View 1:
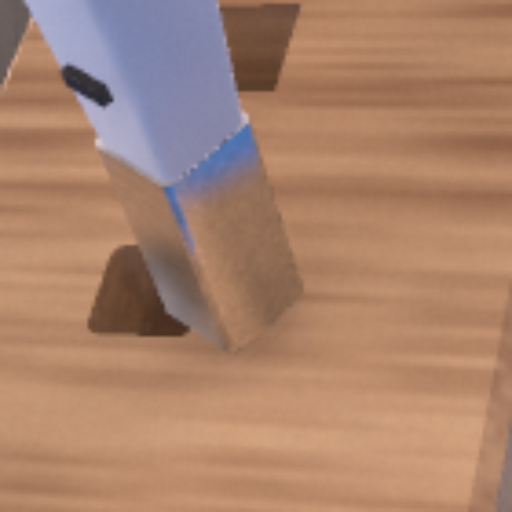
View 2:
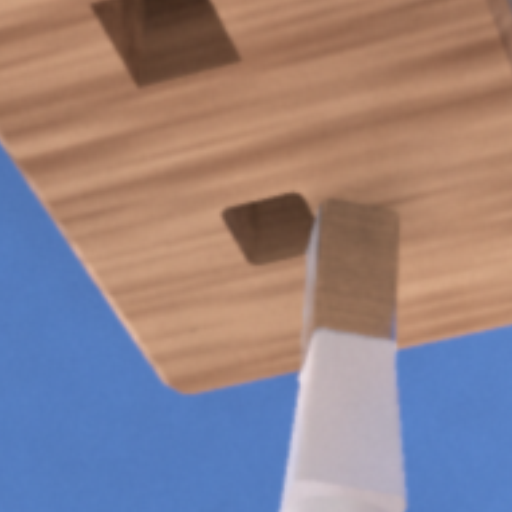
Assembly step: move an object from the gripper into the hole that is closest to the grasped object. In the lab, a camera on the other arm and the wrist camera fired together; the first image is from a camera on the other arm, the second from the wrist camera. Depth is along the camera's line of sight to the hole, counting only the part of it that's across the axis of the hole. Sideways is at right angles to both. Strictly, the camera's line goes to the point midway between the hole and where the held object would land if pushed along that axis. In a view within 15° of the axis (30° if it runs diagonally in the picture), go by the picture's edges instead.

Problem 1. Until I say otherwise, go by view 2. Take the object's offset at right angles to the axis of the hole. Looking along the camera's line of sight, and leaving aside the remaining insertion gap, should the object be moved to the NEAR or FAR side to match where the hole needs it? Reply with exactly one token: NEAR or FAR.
FAR
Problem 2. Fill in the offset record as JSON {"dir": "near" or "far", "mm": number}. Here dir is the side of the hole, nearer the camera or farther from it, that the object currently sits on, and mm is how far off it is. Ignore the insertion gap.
{"dir": "near", "mm": 1.5}
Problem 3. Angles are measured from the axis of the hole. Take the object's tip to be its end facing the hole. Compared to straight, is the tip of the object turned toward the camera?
No
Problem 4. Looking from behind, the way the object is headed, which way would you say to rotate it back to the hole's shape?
Counterclockwise.
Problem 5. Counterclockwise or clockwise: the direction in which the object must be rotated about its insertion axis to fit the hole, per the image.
counterclockwise
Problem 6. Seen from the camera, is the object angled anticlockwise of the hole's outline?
No
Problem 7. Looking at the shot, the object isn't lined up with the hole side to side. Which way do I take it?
Left
